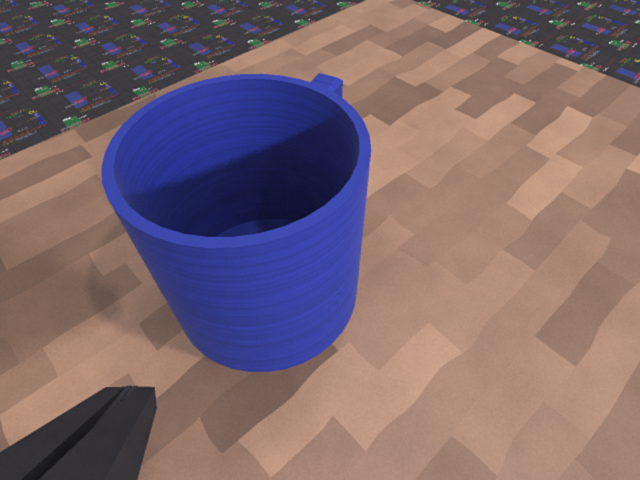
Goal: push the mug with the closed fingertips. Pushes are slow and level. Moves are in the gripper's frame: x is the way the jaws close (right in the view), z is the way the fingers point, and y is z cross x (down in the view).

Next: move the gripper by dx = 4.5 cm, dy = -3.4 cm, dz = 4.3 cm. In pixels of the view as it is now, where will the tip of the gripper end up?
(296, 245)

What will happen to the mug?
It slides, and turns counterclockwise by about 25° (seen from above).

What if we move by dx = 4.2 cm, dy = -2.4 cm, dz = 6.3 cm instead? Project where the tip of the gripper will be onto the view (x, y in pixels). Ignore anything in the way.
(292, 258)

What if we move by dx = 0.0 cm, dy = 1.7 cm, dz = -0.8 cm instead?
(127, 464)

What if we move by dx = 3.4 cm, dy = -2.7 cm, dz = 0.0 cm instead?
(245, 306)

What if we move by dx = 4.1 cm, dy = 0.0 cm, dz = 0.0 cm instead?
(275, 394)
